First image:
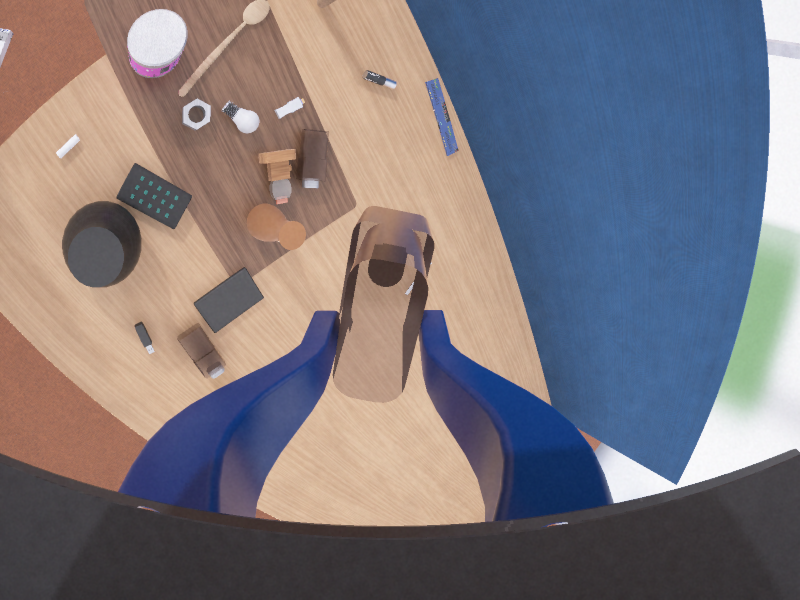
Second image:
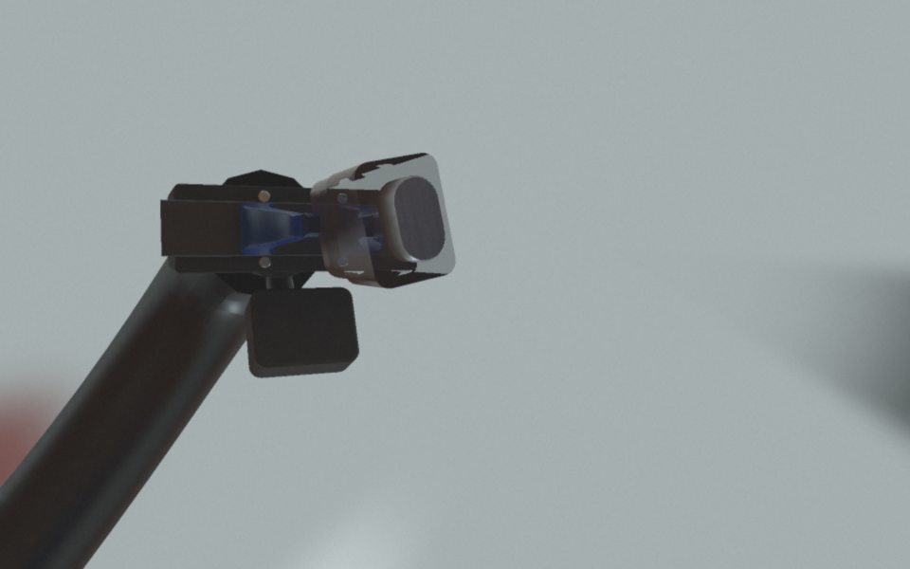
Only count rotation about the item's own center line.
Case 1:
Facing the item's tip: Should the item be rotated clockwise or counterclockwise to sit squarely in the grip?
Clockwise
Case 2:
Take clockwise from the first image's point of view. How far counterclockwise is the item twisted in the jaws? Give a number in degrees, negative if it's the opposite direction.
-12
